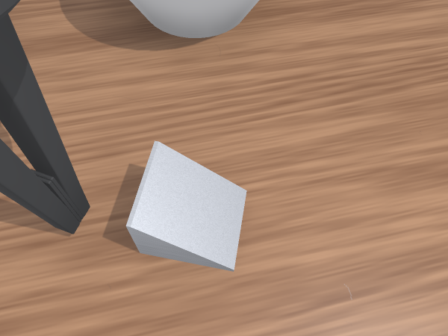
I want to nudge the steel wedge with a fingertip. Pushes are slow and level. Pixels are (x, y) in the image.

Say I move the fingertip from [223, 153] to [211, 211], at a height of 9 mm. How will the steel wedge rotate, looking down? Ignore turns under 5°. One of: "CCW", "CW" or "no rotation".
CW
